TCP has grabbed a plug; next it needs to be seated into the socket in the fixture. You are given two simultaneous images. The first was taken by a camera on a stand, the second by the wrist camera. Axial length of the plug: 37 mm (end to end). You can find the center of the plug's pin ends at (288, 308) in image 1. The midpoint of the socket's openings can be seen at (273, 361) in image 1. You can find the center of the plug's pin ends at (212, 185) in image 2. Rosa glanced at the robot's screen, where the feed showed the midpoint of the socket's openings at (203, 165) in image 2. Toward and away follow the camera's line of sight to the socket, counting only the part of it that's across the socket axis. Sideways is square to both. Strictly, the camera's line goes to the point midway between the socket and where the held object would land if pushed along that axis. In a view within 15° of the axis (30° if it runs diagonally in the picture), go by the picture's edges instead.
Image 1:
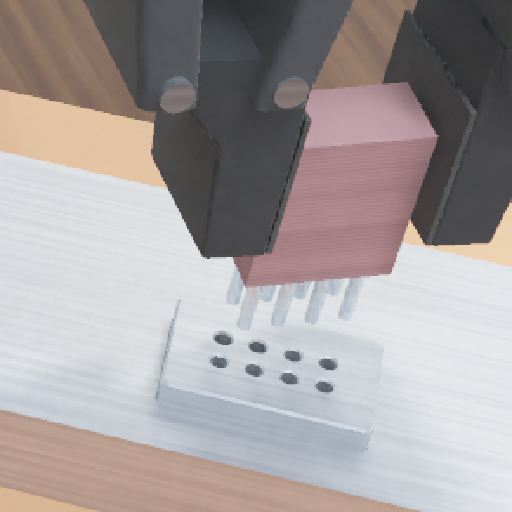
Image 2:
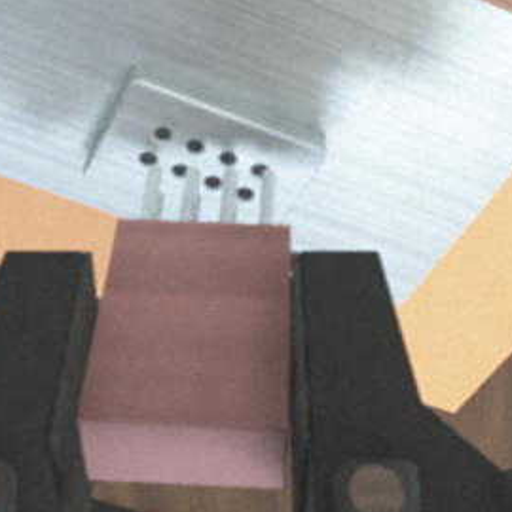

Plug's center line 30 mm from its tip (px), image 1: (335, 154)
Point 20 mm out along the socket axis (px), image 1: (306, 257)
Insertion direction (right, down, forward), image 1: [-0.06, 0.73, 0.68]
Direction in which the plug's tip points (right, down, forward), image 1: [-0.03, 0.69, 0.73]
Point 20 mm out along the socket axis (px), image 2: (195, 276)
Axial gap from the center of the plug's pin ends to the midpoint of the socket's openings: 0.0073 m
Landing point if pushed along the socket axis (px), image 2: (215, 148)
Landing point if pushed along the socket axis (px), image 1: (277, 345)

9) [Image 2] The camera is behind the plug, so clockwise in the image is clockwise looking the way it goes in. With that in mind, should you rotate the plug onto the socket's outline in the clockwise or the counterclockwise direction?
Rotate it in the clockwise direction.

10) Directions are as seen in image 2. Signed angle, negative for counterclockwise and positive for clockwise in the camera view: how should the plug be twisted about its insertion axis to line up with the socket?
26°

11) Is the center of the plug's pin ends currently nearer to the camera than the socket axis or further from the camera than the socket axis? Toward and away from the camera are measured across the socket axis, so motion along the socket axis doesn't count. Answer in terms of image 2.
Nearer

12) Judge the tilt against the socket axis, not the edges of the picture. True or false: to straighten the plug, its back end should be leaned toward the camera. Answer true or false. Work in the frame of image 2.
true

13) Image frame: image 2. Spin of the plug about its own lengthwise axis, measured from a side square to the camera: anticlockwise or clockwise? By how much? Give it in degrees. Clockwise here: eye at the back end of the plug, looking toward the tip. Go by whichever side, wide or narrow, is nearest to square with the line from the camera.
Anticlockwise, 6°

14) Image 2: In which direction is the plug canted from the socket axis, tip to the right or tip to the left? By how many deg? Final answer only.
Right, 2°
